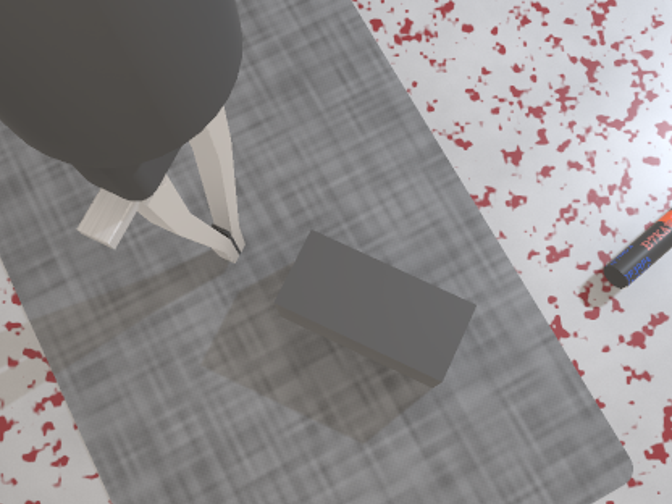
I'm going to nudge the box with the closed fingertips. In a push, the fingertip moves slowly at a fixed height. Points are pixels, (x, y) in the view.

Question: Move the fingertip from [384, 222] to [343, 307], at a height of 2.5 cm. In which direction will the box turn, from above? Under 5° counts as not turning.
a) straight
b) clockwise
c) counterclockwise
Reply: c
